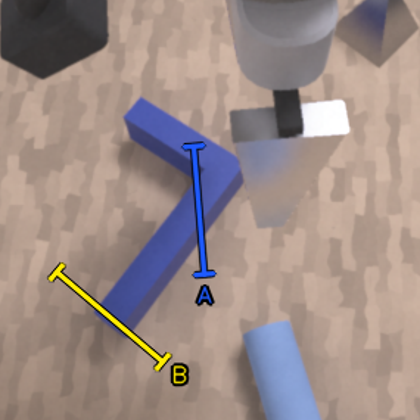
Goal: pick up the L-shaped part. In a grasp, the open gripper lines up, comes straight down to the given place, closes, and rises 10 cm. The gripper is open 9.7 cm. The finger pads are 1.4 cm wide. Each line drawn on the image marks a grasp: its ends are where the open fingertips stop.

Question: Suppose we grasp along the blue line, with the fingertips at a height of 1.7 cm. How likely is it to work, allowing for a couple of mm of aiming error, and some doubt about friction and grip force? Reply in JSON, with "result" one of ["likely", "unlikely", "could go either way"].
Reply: {"result": "unlikely"}
